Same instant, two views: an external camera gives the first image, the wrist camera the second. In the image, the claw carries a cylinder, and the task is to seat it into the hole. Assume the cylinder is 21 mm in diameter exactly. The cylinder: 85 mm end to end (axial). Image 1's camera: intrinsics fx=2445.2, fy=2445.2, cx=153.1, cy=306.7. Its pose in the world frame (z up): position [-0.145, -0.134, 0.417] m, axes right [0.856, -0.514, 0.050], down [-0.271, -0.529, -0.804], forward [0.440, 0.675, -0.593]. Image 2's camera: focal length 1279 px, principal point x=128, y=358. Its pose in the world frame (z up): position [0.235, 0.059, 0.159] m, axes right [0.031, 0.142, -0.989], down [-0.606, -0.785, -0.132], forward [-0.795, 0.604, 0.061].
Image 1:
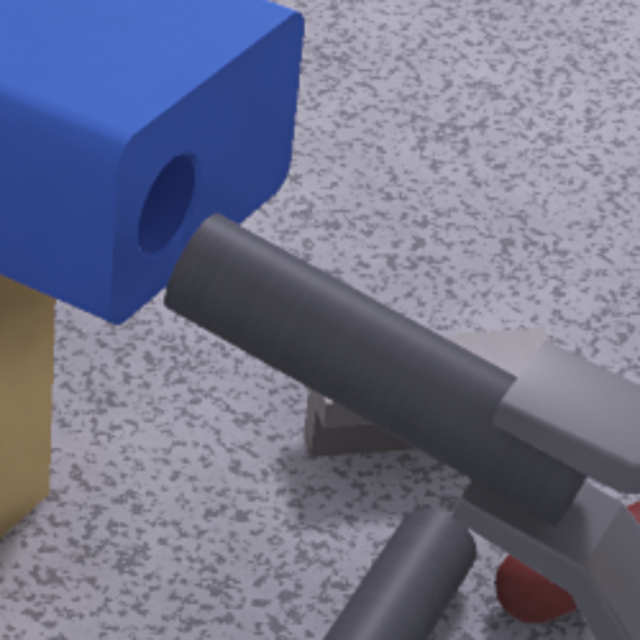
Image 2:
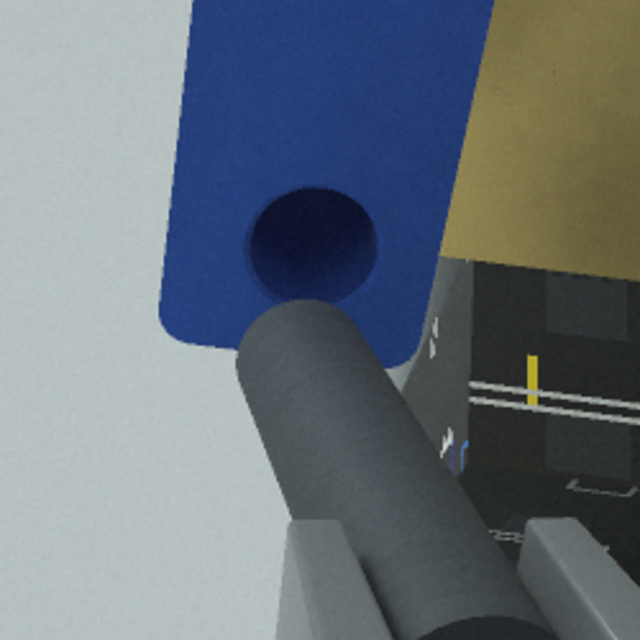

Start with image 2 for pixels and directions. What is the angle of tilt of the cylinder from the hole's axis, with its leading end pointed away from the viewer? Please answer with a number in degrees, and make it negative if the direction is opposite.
2
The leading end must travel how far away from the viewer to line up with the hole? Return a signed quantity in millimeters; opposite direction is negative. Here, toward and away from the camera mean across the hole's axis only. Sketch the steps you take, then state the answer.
Image 2: leading end at x=300, y=359, hole at x=313, y=250
Image 1: leading end at x=192, y=261, hole at x=170, y=206
Let g be the gap along the axis, d the offset away from image 2's camera, and s the offset to the right in image 2
s ≈ -2.5 mm
In image 2 it looks 17.5 mm out along the axis: 0.37 g + 0.93 d + 0.01 s = 17.5
In image 1 it looks 8.1 mm out along the axis: 0.9 g - 0.29 d + 0.32 s = 8.1
Solving: g = 14.1 mm, d = 13.2 mm
=> -13.2
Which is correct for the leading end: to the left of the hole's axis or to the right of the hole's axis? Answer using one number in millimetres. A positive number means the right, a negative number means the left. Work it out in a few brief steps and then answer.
Leading end at x=300, y=359, hole at x=313, y=250
Gap along the axis ≈ 14.1 mm
Pushed straight in, it lands at x=299, y=322
Its miss has a component of 15.3 px to the left
Scale that way ≈ 6.0 px/mm
Offset = 15.3 / 6.0 = 2.6 mm
=> -2.6
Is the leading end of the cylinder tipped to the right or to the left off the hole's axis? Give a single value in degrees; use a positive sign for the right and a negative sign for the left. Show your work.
Leading end at x=300, y=359
50 mm back along its center line: x=382, y=521
If it were straight, that would be at x=302, y=538
The difference has a component of 80.5 px to the right
At about 8.06 px/mm, that's 80.5 / 8.06 = 10.0 mm
Its tail end leans asin(10.0 / 50) = 12° that way, so its leading end points to the left
=> -12
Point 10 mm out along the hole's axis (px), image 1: x=212, y=223
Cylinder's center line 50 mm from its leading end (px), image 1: x=417, y=385
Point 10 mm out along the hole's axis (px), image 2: x=314, y=273
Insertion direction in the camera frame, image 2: [0.11, -0.45, 0.89]
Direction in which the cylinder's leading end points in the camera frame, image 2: [-0.08, -0.40, 0.91]
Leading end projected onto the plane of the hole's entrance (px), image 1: x=132, y=235
